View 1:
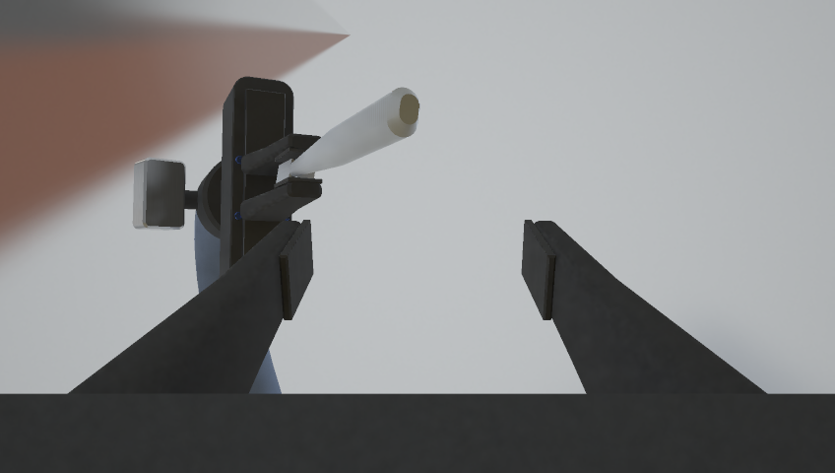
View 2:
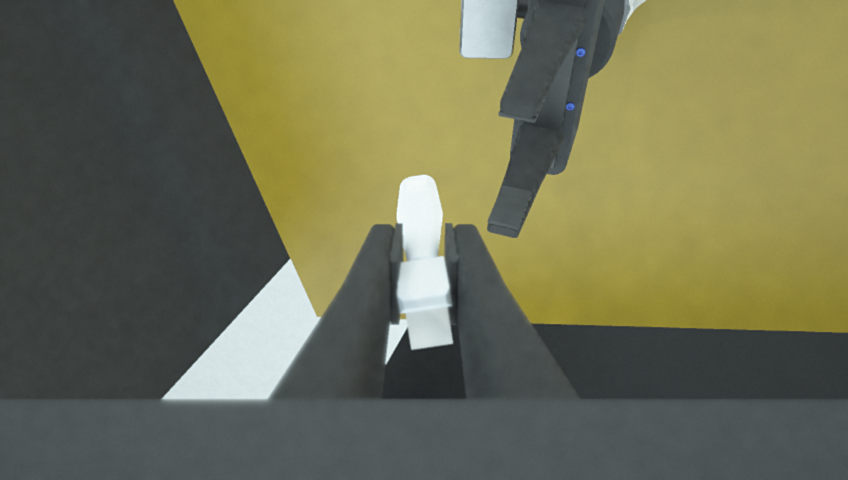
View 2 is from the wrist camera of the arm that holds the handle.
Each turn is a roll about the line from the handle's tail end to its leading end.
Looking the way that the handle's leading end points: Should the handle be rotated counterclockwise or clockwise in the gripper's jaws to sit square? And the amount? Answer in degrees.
clockwise, 9 deg
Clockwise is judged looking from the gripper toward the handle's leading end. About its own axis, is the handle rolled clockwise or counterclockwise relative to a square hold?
counterclockwise
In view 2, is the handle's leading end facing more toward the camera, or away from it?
away
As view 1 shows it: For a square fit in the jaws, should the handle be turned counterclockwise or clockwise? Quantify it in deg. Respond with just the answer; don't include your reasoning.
counterclockwise, 9 deg
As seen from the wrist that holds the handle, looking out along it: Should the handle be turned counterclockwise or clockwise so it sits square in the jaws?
clockwise
